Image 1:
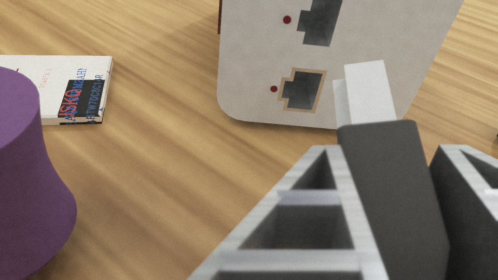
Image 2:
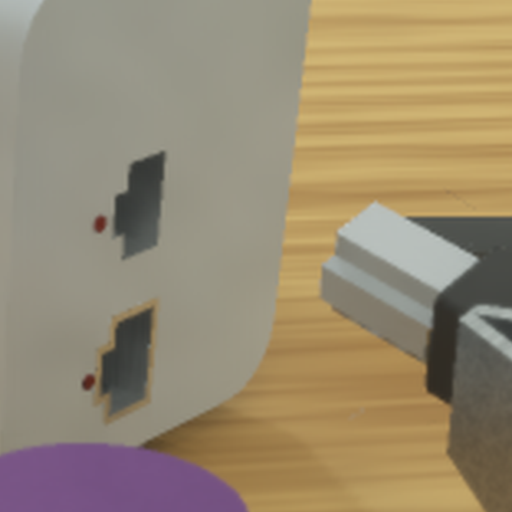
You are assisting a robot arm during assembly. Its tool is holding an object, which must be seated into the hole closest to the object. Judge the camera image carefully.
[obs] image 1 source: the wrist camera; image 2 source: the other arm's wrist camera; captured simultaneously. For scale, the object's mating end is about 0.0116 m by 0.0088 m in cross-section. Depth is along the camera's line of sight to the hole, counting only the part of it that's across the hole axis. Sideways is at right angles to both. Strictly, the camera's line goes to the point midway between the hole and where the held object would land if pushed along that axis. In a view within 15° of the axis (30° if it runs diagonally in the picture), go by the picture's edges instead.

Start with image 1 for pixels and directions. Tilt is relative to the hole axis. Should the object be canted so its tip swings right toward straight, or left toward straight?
Left
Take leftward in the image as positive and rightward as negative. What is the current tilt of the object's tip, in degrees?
-8°
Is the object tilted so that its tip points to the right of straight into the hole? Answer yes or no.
yes
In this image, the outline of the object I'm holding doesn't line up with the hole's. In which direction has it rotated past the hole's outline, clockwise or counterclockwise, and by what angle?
Counterclockwise, 20°.
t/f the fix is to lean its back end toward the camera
true
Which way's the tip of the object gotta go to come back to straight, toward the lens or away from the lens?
Away
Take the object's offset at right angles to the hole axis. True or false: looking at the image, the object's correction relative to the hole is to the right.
False
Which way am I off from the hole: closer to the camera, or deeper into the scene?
Deeper into the scene.
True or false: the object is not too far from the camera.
False
